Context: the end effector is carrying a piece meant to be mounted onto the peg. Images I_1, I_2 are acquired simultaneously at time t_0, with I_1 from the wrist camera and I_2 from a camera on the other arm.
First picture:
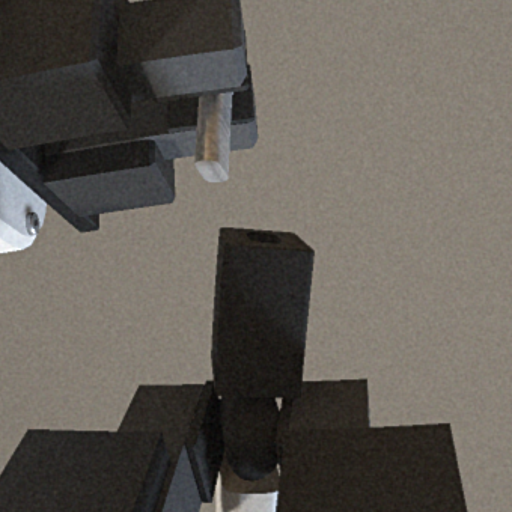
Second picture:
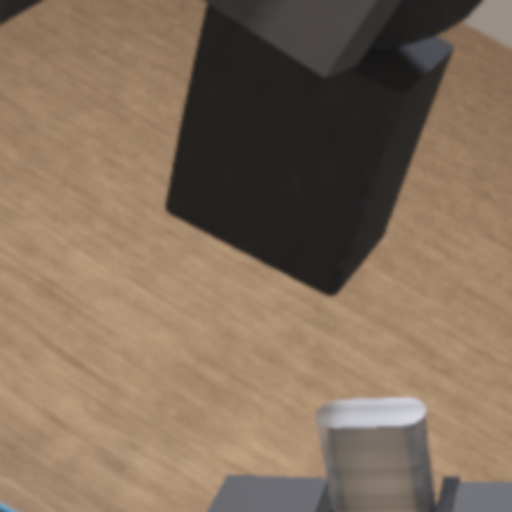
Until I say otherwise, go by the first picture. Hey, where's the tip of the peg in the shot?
(211, 171)
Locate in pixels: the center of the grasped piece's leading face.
(263, 237)
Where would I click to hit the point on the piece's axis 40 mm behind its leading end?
(248, 470)
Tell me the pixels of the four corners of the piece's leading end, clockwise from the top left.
(219, 226), (295, 232), (316, 250), (224, 243)
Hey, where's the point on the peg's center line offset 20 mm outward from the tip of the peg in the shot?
(208, 282)
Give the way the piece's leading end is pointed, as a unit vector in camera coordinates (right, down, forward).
[0.13, -0.98, -0.17]
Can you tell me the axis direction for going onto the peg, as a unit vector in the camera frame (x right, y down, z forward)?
[-0.05, -0.98, 0.20]
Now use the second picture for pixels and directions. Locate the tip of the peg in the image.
(370, 412)
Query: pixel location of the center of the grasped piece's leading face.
(276, 223)
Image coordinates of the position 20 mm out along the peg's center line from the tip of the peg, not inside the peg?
(345, 222)
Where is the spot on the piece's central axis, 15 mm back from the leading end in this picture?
(312, 95)
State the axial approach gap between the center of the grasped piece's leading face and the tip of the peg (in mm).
15.2 mm
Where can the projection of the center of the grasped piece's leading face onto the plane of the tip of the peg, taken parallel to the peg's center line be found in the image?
(296, 353)
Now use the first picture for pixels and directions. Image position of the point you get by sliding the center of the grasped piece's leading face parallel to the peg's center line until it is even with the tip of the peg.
(264, 147)
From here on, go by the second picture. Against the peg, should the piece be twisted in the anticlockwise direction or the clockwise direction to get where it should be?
anticlockwise
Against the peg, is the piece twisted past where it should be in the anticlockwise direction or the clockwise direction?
clockwise
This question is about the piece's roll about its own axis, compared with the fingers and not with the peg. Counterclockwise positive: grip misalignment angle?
-15°
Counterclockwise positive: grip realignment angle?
+15°
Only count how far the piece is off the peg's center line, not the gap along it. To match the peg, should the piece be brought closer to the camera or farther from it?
Closer
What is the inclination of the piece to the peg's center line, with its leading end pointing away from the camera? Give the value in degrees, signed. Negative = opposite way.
+14
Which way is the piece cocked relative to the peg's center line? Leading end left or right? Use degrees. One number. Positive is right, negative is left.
-19
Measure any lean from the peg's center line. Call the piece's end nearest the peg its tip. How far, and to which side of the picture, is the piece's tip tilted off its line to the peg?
19° to the left
